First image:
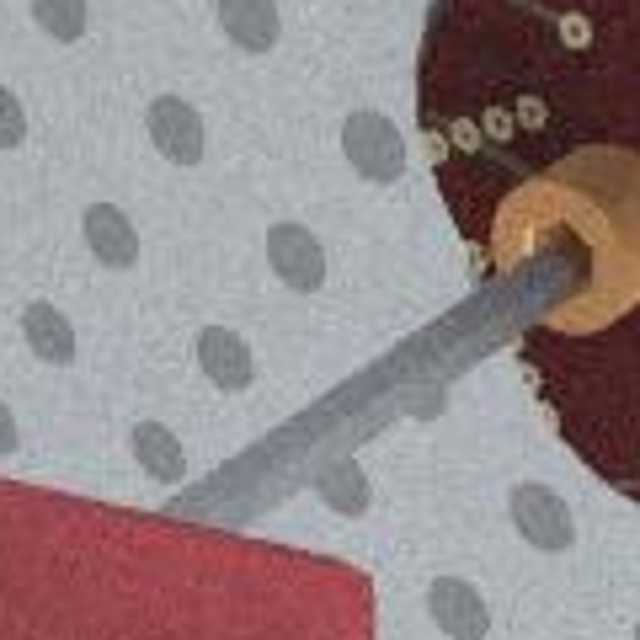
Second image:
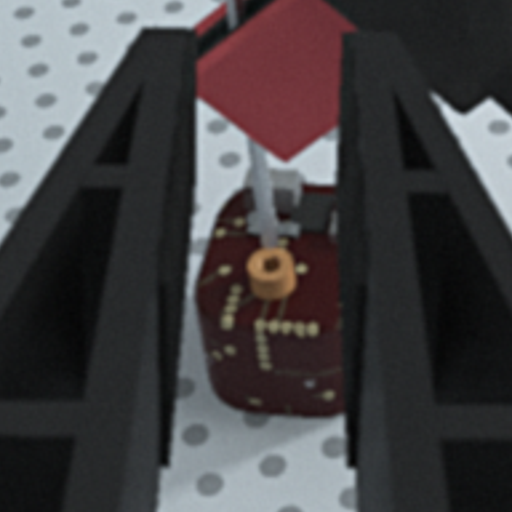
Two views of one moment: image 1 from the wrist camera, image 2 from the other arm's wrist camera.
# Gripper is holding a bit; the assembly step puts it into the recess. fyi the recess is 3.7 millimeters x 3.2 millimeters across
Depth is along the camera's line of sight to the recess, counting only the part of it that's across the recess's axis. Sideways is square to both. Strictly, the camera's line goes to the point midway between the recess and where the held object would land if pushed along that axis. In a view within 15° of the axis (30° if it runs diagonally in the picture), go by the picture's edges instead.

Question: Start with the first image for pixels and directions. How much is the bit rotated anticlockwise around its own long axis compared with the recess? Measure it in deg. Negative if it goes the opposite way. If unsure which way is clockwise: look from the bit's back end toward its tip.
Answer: 10
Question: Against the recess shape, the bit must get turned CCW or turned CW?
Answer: CW
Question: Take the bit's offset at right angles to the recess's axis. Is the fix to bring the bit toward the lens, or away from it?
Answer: Away from the lens, 1.7 mm.
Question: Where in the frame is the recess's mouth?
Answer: (559, 258)
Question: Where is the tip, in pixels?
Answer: (551, 275)
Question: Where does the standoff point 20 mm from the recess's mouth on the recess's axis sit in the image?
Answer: (287, 445)
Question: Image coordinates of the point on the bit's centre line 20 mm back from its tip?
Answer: (272, 468)
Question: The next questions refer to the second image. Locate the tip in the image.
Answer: (270, 243)
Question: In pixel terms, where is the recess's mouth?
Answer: (270, 263)
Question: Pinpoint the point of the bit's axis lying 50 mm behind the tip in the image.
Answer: (236, 9)
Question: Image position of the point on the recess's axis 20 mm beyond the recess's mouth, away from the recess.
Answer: (257, 177)
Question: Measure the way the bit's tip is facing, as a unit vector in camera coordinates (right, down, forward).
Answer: [0.06, 0.79, 0.61]
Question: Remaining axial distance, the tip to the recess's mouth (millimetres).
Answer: 2.9 mm
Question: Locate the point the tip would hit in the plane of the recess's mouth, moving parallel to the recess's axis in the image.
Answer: (272, 256)
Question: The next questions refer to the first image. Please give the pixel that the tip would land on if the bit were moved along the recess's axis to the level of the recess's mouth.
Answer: (588, 249)
